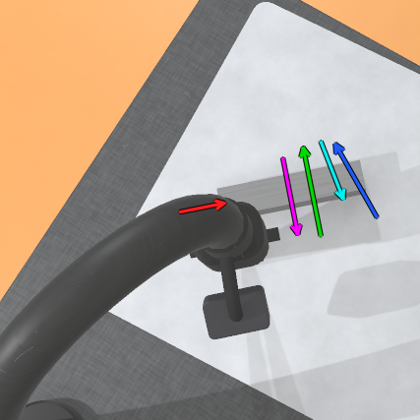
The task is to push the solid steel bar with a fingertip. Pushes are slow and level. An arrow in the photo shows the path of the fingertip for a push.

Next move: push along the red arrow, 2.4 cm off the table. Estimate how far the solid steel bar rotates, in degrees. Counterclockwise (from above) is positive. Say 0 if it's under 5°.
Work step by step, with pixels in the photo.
The push goes from (180, 212) to (224, 203).
In the photo, it goes mostly right.
The center of mass is at (292, 191).
The push's line passes through the center of mass.
Pushing right, through the center of mass, slides it with almost no turn.
Answer: 0
